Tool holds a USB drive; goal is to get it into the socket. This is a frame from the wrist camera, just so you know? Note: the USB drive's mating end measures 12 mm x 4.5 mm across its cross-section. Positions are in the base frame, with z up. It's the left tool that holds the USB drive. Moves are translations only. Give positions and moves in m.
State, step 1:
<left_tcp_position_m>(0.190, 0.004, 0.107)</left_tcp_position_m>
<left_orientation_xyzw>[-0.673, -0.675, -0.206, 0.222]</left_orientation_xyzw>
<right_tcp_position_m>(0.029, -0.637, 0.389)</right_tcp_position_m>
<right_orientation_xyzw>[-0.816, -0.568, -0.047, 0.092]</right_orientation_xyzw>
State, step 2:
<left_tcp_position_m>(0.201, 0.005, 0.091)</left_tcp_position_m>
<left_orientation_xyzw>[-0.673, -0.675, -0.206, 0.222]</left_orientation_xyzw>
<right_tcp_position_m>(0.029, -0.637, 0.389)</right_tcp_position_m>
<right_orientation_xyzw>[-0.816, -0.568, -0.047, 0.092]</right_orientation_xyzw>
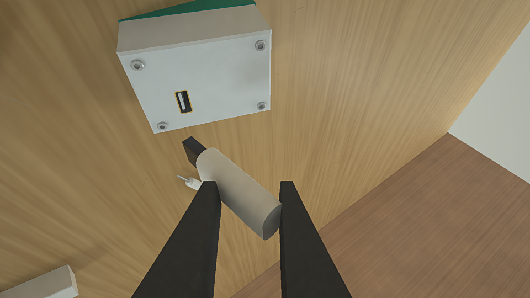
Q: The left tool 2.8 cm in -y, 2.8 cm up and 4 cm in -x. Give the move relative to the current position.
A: (-0.040, -0.028, 0.028)
